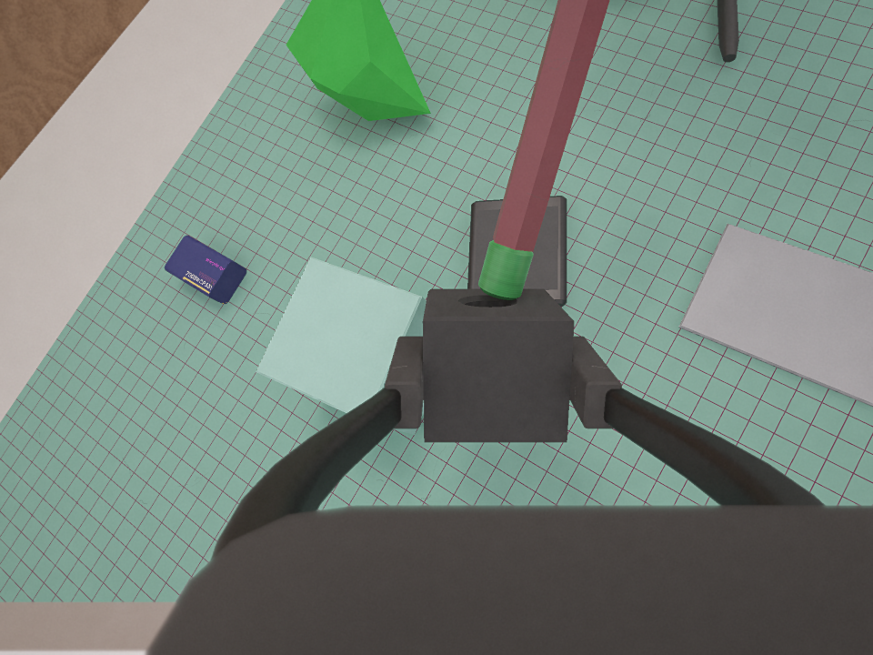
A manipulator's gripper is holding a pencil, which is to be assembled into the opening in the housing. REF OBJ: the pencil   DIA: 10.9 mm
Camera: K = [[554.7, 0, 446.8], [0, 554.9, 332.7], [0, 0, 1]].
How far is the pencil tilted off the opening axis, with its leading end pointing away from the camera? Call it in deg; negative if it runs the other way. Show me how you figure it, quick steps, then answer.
If it were straight, the pencil would be seen about 79° from end-on
It's seen about 74° from end-on
Its back end leans 79 - 74 = 5° towards the camera, so its leading end points away from the camera
Answer: 5

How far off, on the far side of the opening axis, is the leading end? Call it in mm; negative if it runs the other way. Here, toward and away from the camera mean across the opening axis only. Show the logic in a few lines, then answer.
Leading end at (498, 293), opening at (488, 300)
Gap along the axis ≈ 1.3 mm
Pushed straight in, it lands at (498, 298)
Its miss has a component of 2.7 px away from the camera
Scale that way ≈ 0.82 px/mm
Offset = 2.7 / 0.82 = 3.3 mm
Answer: 3.3

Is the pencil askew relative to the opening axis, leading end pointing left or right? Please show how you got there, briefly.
Leading end at (498, 293)
50 mm back along its center line: (561, 75)
If it were straight, that would be at (503, 72)
The difference has a component of 56.4 px right
At about 4.62 px/mm, that's 56.4 / 4.62 = 12.2 mm
Its back end leans asin(12.2 / 50) = 14° that way, so its leading end points left
Answer: left

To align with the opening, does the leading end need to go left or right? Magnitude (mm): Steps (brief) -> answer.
Leading end at (498, 293), opening at (488, 300)
Gap along the axis ≈ 1.3 mm
Pushed straight in, it lands at (498, 298)
Its miss has a component of 10.1 px right
Scale that way ≈ 4.1 px/mm
Offset = 10.1 / 4.1 = 2.5 mm
Answer: left, 2.5 mm
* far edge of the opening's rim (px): (488, 296)
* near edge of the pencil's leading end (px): (498, 298)
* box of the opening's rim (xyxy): [463, 296, 513, 306]
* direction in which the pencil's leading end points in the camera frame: [-0.23, 0.90, 0.37]
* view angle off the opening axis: 78°
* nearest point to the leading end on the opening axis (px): (488, 295)
